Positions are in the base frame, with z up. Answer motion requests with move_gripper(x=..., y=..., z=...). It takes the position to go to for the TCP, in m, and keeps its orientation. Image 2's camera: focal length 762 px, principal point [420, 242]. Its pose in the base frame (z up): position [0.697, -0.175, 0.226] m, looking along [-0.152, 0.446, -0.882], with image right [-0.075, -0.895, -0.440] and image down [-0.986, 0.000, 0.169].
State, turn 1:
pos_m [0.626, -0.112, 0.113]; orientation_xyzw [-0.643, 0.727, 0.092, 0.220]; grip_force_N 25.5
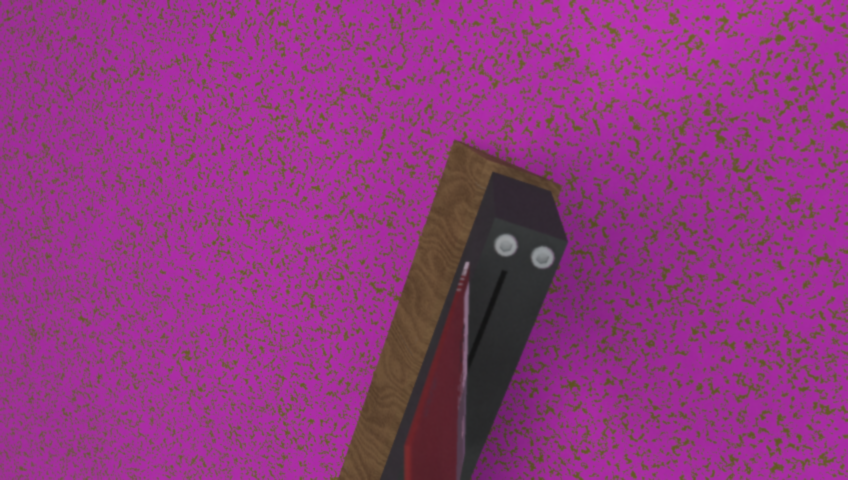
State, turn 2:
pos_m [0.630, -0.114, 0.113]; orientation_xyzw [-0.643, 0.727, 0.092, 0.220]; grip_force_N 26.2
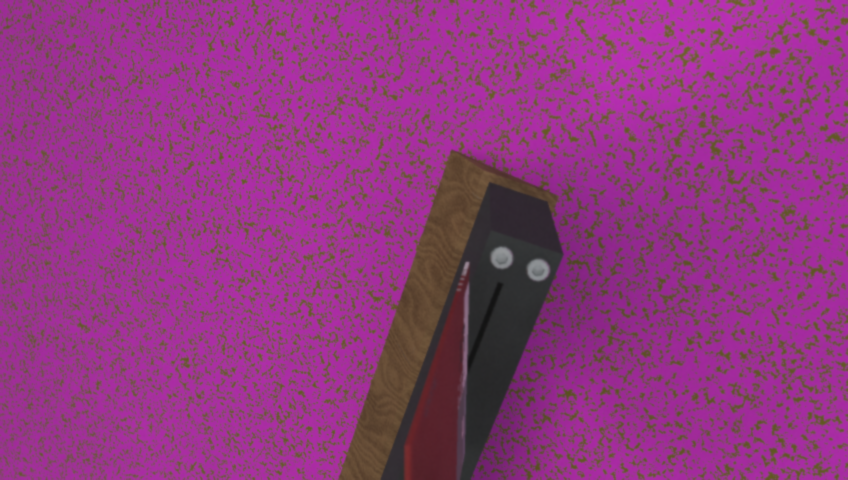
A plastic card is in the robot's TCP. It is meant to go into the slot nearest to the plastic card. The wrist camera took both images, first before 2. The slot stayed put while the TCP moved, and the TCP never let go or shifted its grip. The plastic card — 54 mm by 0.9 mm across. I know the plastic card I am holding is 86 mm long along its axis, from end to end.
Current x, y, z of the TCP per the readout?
[0.630, -0.114, 0.113]
